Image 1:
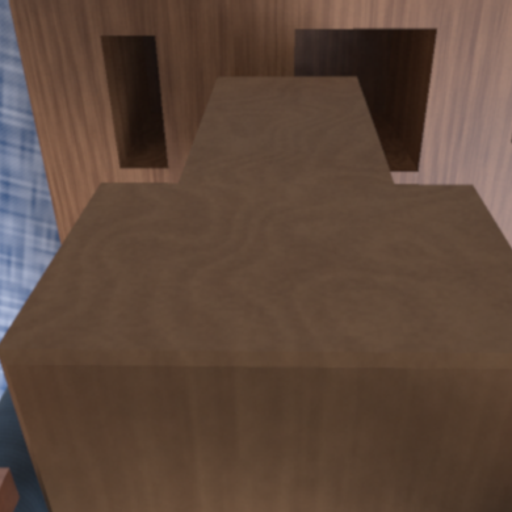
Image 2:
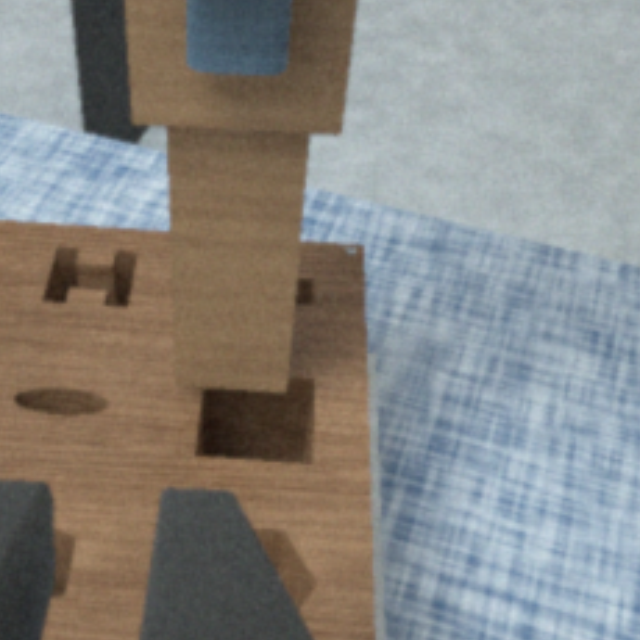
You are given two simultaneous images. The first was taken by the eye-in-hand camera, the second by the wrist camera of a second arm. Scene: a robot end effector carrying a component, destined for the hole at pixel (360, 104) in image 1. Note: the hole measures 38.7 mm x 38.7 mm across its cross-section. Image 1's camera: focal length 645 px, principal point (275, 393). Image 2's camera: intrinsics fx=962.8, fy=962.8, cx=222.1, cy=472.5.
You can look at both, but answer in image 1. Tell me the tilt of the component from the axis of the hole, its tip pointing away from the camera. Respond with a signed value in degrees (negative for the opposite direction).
-0.3
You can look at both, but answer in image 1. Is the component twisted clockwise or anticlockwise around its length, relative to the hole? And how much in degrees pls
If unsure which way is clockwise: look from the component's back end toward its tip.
0.0 degrees
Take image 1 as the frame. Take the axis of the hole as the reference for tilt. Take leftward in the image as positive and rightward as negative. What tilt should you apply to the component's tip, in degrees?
2.0°
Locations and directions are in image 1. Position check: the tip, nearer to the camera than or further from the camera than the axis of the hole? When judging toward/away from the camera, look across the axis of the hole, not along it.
Further
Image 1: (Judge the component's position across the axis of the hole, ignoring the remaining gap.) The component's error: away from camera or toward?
Away from the camera.
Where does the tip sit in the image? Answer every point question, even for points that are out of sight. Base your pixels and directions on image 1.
(286, 146)
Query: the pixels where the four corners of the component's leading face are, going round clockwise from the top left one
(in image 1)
(222, 80), (351, 80), (343, 205), (228, 204)
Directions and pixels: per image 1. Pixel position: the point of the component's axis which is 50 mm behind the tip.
(285, 216)
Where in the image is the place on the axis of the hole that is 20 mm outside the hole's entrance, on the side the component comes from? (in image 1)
(369, 123)
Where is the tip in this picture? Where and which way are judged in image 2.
(234, 353)
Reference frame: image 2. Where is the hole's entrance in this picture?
(256, 416)
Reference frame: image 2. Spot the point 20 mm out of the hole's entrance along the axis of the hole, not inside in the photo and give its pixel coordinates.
(260, 375)
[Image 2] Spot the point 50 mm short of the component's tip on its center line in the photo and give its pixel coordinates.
(237, 233)
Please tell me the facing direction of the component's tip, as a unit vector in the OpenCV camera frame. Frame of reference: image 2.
[-0.01, 0.64, 0.77]
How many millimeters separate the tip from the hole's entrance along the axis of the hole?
7.4 mm
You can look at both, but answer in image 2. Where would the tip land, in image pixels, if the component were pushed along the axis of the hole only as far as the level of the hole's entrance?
(233, 368)
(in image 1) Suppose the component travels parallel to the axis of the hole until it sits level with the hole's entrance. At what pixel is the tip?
(285, 139)
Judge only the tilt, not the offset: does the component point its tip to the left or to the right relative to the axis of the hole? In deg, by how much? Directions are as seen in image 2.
Right, 0.9 degrees
